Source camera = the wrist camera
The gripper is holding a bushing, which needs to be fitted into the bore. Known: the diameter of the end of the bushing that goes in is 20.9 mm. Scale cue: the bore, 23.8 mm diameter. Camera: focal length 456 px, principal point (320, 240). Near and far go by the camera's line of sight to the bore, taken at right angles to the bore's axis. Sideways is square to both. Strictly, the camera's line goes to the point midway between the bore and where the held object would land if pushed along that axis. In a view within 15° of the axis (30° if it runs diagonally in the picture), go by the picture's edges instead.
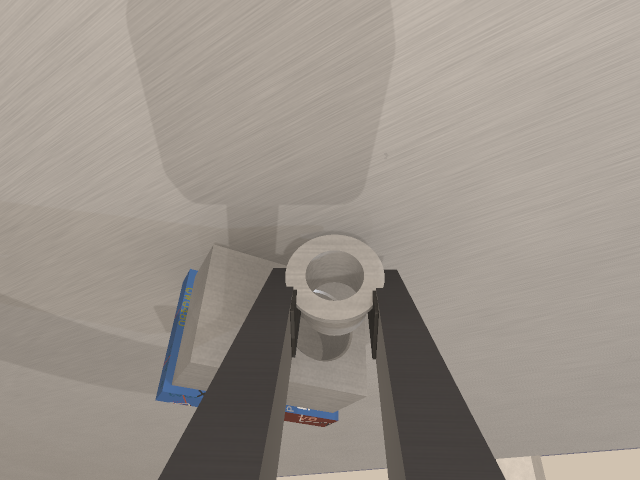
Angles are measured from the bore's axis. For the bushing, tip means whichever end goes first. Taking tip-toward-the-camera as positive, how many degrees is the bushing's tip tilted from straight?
-21 degrees
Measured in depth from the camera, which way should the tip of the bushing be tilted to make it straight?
Toward the camera
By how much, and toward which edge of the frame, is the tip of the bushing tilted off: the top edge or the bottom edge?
20° toward the bottom edge
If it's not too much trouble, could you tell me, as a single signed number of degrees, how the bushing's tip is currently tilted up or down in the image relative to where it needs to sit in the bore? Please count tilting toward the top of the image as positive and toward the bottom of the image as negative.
-20°
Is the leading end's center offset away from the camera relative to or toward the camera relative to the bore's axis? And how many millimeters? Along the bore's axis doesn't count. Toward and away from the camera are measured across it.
away, 1.8 mm
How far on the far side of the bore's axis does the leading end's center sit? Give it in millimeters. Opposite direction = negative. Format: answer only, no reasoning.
1.8
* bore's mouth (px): (319, 324)
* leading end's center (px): (334, 304)
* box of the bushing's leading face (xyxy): [301, 276, 367, 335]
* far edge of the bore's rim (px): (341, 306)
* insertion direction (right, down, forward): [-0.46, 0.51, 0.73]
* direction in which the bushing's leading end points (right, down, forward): [0.02, 0.58, 0.82]
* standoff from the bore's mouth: 10.0 mm
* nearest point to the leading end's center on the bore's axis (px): (334, 312)
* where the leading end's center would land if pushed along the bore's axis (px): (320, 316)
